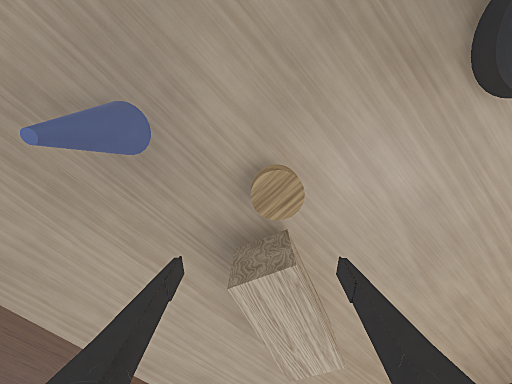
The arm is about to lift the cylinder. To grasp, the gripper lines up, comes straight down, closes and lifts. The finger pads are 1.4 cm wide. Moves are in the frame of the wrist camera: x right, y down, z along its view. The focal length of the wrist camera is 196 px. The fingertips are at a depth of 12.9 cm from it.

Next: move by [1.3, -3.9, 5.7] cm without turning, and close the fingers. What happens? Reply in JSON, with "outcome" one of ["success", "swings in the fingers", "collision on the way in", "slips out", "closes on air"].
{"outcome": "success"}

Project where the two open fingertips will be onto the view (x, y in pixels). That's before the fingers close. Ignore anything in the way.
[219, 201] and [326, 201]

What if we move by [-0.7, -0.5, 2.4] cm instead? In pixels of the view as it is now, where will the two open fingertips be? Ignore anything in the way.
[186, 246] and [315, 247]

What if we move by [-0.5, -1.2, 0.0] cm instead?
[175, 246] and [328, 247]
